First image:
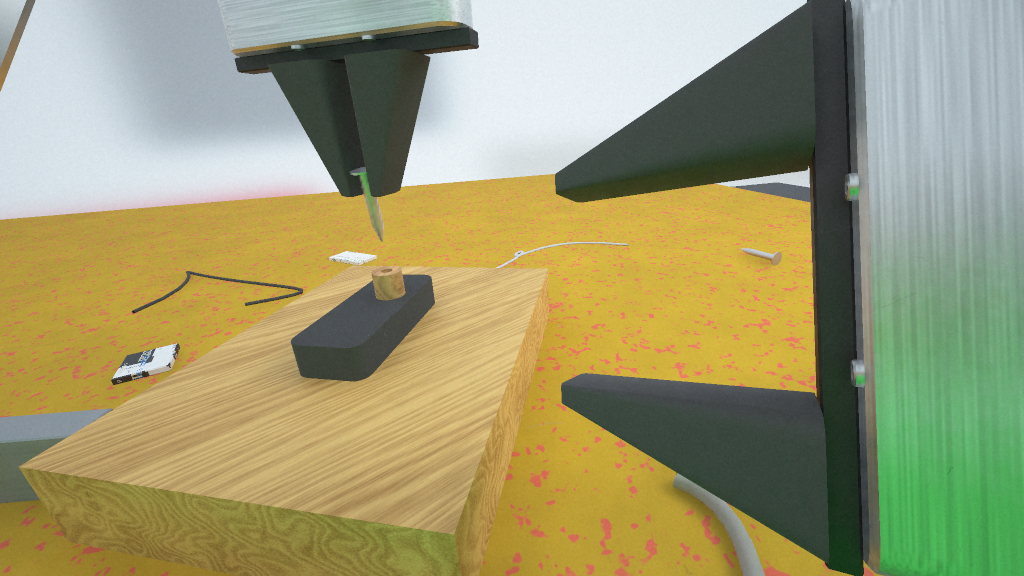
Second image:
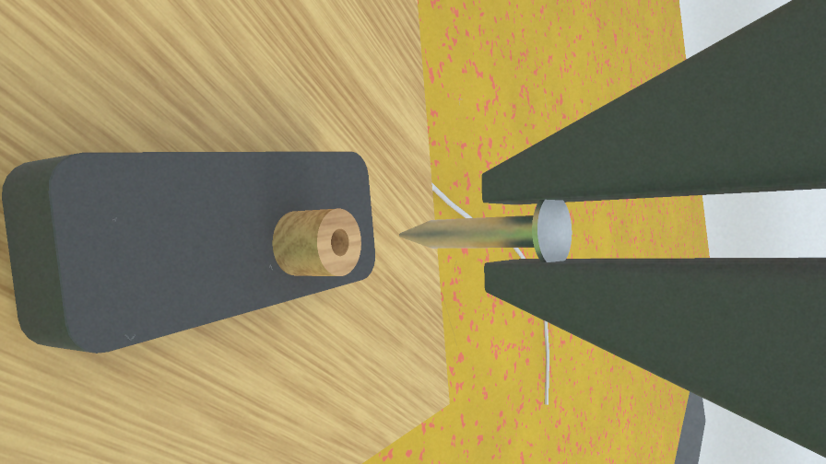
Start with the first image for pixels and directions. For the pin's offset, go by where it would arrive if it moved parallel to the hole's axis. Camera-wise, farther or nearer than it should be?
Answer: Farther

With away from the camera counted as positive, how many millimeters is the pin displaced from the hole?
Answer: 3 mm

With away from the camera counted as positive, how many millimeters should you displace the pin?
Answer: -3 mm

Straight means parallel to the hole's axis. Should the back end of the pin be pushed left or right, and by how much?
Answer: Right, 3.9°

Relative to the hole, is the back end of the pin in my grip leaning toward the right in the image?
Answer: No

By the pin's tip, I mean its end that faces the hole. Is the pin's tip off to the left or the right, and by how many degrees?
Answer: The right, 3.9°

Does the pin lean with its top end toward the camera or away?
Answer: toward

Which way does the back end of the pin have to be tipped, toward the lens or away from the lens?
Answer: Away from the lens
